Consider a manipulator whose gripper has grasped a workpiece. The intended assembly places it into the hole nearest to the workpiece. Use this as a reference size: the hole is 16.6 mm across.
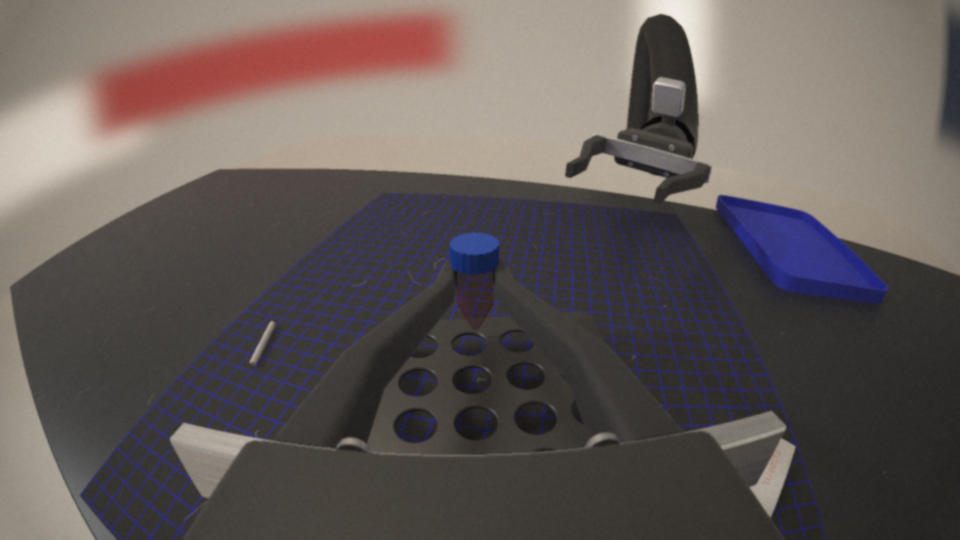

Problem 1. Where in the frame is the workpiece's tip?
x=475, y=327

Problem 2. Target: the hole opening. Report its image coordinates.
x=469, y=343

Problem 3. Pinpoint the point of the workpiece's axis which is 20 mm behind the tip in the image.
x=475, y=291

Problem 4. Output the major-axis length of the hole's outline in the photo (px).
35

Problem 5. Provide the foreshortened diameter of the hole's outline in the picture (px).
23

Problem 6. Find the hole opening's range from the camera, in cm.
17.9 cm

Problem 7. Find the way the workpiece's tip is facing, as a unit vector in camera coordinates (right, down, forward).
[0.01, 0.86, 0.50]

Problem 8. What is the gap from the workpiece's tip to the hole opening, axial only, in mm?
7.8

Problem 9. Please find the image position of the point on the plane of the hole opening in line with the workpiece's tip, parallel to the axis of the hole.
x=475, y=339

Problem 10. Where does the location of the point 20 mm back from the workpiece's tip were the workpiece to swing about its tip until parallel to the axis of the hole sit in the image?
x=474, y=291

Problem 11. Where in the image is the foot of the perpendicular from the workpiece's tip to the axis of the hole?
x=468, y=330
